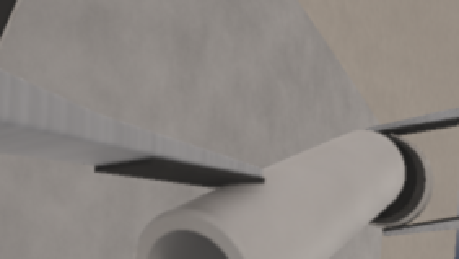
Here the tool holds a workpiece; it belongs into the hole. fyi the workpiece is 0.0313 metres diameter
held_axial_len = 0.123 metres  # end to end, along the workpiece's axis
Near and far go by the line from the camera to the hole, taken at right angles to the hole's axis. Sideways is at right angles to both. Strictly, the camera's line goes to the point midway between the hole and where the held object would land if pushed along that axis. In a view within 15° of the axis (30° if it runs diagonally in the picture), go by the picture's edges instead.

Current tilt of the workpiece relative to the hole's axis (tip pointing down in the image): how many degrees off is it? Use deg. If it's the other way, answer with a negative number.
-15.8
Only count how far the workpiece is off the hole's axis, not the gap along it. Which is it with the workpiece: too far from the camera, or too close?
Too far from the camera, 2 mm.
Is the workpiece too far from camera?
Yes
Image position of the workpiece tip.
(364, 170)
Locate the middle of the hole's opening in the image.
(375, 177)
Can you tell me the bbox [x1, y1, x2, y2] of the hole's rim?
[336, 136, 416, 219]
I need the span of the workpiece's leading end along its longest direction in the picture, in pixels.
82 px
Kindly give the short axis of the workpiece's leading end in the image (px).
76 px
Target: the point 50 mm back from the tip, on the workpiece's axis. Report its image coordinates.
(317, 200)
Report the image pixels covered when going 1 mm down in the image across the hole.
2.5
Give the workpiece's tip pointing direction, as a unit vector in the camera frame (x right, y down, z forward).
[0.38, -0.32, 0.87]
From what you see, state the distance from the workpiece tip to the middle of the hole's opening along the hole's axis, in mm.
12 mm
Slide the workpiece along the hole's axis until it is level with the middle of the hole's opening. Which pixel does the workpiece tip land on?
(372, 173)
